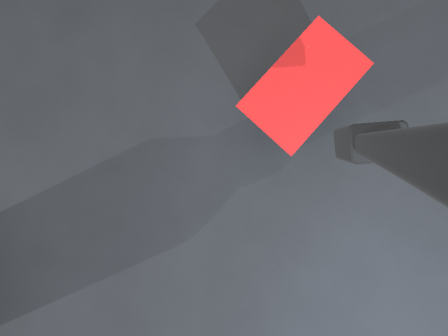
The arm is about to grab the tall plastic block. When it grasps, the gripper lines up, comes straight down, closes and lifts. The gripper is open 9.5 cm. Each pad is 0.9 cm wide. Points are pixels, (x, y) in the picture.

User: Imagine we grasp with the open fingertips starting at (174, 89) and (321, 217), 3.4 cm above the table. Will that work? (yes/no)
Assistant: no
